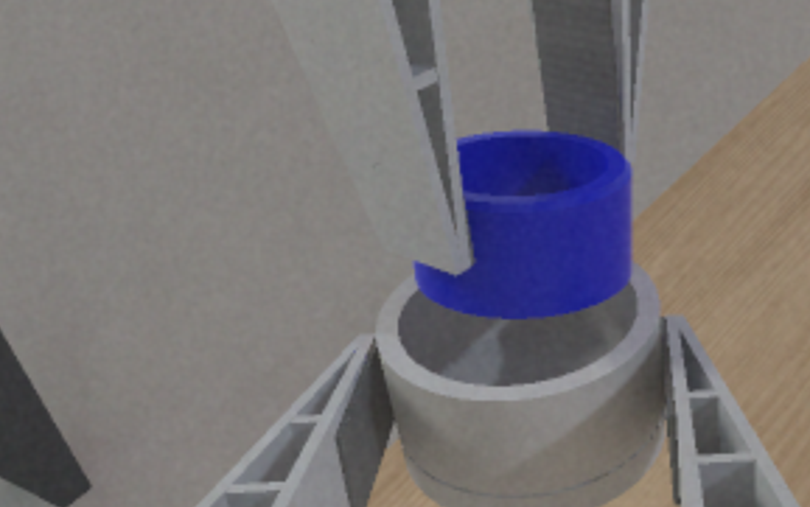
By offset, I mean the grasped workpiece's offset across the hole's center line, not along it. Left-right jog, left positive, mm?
1.7 mm
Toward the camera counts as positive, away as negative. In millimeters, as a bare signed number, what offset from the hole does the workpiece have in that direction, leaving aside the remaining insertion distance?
-4.8
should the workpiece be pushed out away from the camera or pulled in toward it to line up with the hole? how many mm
pulled in toward the camera, 4.8 mm
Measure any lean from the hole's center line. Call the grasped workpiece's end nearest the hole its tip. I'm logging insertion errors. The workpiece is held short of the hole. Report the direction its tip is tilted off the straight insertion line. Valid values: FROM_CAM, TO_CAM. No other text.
TO_CAM
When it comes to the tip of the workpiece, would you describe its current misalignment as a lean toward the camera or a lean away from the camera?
Toward
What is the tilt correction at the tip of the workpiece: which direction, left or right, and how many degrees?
Right, 5°
